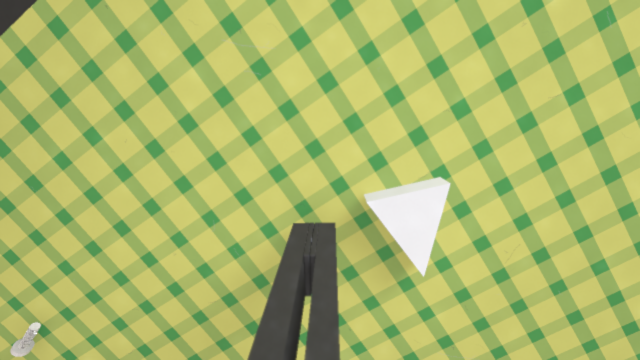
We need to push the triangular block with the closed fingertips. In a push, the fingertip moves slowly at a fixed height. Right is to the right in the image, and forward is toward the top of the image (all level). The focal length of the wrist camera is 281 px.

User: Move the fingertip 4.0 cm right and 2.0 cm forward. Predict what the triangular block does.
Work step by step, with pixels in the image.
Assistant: The push goes from (315, 239) to (395, 203).
In the image, it goes mostly right.
The center of mass is at (410, 217).
The push's line passes above the center of mass.
Pushing right, above the center of mass, turns it clockwise.
Answer: It slides, and turns clockwise by about 35° (seen from above).
